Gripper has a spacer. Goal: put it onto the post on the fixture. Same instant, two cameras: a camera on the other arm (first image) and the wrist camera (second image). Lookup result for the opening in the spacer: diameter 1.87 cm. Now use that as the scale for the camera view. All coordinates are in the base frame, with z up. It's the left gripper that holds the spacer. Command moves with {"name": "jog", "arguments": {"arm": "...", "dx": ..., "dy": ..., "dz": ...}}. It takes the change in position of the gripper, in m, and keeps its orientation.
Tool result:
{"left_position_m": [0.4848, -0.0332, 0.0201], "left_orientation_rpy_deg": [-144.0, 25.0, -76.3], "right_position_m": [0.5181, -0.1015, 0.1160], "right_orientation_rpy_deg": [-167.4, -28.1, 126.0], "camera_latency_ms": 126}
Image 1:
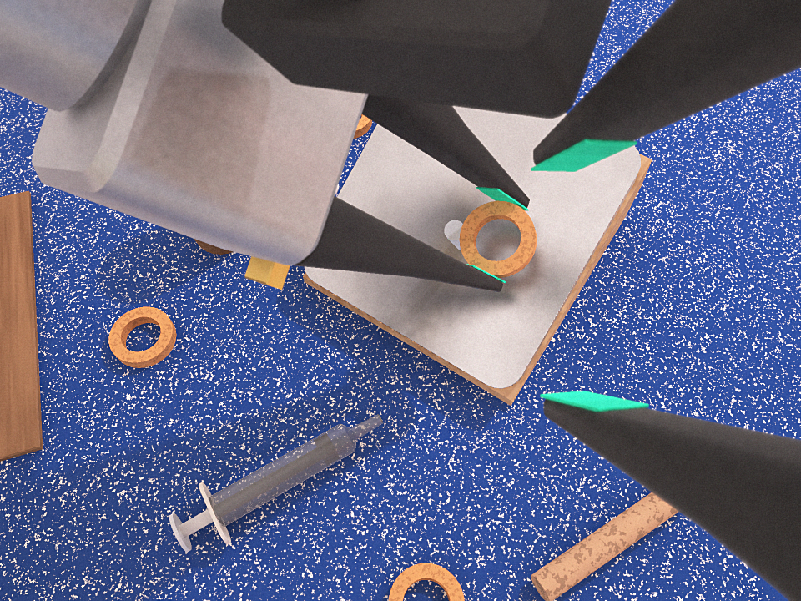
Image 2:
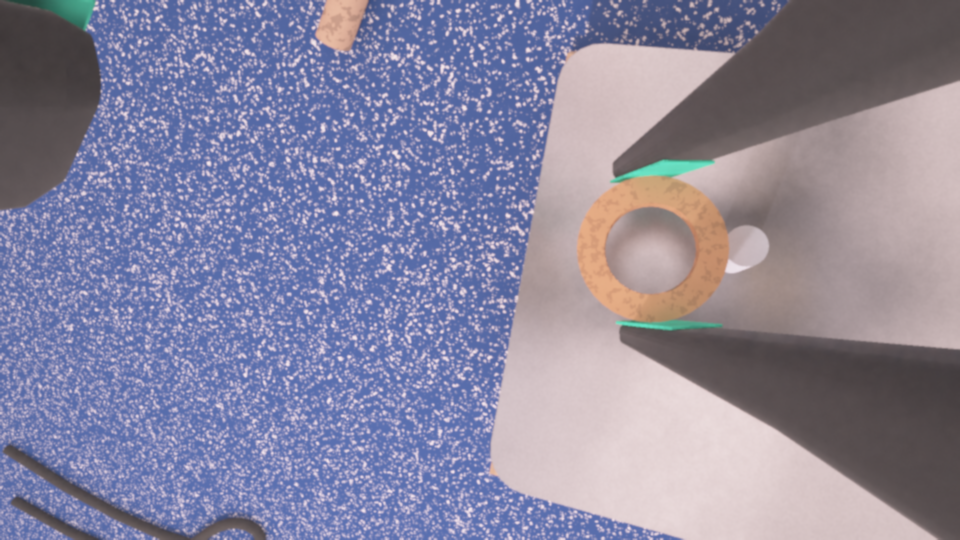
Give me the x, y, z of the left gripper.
[0.4848, -0.0332, 0.0201]
